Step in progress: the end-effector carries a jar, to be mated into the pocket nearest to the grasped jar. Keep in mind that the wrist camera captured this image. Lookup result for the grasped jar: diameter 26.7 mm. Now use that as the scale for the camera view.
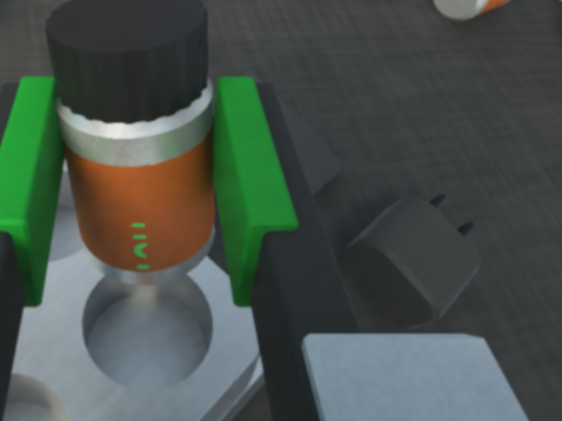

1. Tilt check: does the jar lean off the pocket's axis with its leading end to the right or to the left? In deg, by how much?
Right, 5°
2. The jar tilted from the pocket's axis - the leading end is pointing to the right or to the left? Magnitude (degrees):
Right, 5°
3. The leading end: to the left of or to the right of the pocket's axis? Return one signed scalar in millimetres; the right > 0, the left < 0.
-0.3
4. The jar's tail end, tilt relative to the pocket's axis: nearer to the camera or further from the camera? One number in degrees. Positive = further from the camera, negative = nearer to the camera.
9
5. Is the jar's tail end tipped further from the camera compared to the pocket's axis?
Yes
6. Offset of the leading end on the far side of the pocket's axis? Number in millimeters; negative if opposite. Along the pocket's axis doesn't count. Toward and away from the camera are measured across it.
2.7
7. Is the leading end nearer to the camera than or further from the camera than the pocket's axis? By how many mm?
Further, 2.7 mm
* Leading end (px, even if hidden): [148, 236]
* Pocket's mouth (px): [147, 319]
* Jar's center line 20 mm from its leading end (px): [140, 159]
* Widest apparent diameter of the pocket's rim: 132 px
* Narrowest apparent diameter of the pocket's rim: 129 px
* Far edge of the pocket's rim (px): [148, 260]
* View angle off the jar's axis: 43°
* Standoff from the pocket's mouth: 30.2 mm
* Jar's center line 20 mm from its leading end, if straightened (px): [149, 172]
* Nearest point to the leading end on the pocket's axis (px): [149, 248]
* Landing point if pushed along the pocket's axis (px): [146, 308]
